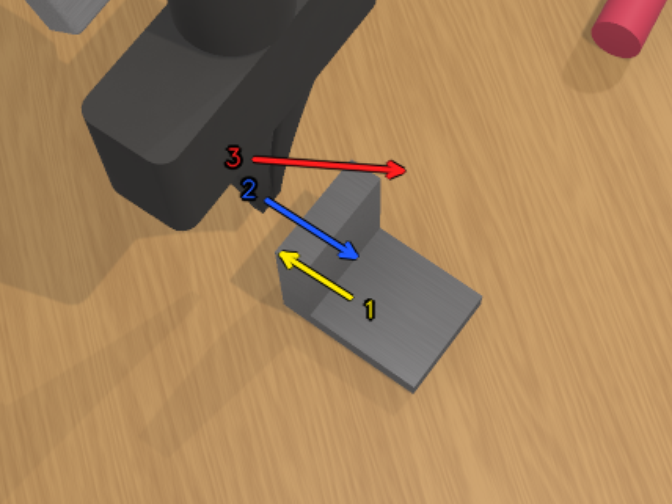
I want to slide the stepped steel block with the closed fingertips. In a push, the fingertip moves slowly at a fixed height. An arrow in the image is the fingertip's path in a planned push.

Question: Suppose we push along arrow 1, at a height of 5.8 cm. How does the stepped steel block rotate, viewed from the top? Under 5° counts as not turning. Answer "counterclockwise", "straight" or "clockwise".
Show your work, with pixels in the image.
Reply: The push goes from (350, 297) to (282, 254).
In the image, it goes mostly left.
The center of mass is at (356, 269). Projected to the push's height, it's at (355, 238).
The push's line passes below the center of mass.
Pushing left, below the center of mass, turns it clockwise.
Answer: clockwise
